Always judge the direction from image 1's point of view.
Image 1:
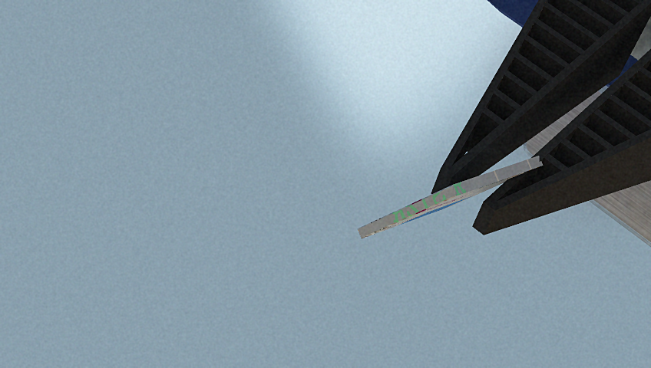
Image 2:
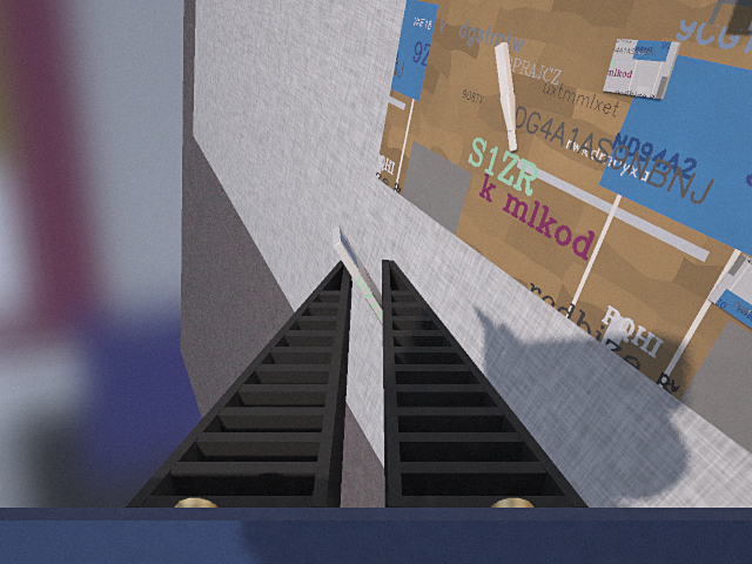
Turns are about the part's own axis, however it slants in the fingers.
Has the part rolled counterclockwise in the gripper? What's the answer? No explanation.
no
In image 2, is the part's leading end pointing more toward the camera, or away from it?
away
